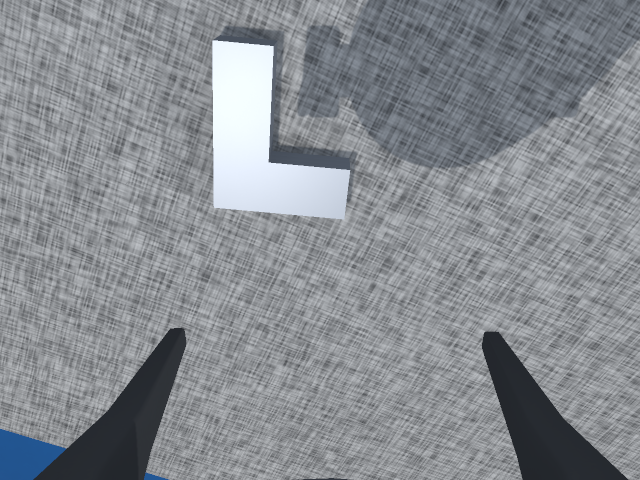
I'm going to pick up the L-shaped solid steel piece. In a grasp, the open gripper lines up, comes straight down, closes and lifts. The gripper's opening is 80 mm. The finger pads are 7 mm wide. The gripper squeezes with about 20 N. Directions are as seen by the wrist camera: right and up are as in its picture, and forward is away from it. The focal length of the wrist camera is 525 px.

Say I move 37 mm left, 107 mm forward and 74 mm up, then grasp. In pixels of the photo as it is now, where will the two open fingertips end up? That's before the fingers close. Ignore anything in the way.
(165, 138) and (334, 139)

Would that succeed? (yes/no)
yes
